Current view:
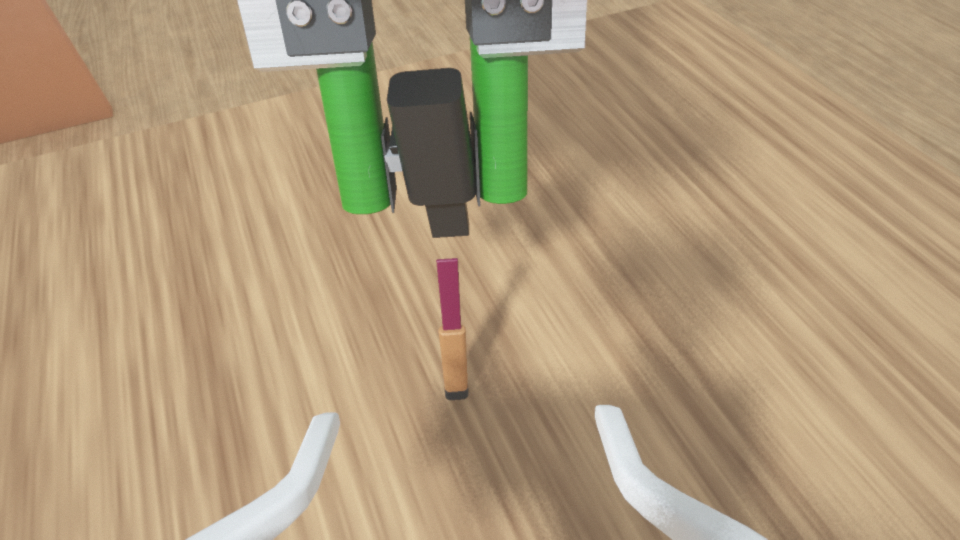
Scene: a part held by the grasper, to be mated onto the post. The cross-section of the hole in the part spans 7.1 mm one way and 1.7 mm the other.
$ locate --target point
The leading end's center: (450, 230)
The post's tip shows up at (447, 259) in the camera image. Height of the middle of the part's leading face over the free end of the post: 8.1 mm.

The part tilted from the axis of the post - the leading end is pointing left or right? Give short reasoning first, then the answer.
Leading end at (450, 230)
30 mm back along its center line: (436, 150)
If it were straight, that would be at (446, 148)
The difference has a component of 10.1 px left
At about 4.06 px/mm, that's 10.1 / 4.06 = 2.5 mm
Its back end leans asin(2.5 / 30) = 5° that way, so its leading end points right
Final answer: Right
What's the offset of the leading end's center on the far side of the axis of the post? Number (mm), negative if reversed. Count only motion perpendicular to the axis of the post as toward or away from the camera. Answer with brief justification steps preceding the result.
Leading end at (450, 230), post at (447, 259)
Gap along the axis ≈ 8.1 mm
Pushed straight on, it lands at (452, 248)
Its miss has a component of 10.5 px away from the camera
Scale that way ≈ 2.56 px/mm
Offset = 10.5 / 2.56 = 4.1 mm
Final answer: +4.1
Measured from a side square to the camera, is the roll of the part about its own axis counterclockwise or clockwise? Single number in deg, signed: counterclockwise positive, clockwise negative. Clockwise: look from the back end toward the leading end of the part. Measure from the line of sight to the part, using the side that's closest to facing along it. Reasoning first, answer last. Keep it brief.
Across its leading end, its midline runs from (432, 231) to (469, 229)
Square to the camera, that would run from (432, 233) to (469, 227)
So it's rolled about 9° clockwise
Final answer: -9
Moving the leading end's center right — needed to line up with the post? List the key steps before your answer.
Leading end at (450, 230), post at (447, 259)
Gap along the axis ≈ 8.1 mm
Pushed straight on, it lands at (452, 248)
Its miss has a component of 5.6 px right
Scale that way ≈ 3.34 px/mm
Offset = 5.6 / 3.34 = 1.7 mm
Final answer: No
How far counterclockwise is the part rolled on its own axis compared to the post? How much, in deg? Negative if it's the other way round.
-4
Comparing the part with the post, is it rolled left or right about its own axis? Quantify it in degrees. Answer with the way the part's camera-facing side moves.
Left, 4°
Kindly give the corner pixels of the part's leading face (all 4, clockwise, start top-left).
(432, 224), (469, 222), (469, 236), (432, 238)
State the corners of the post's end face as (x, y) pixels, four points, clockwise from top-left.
(436, 258), (457, 257), (458, 260), (436, 261)
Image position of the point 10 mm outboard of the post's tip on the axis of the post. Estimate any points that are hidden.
(445, 237)
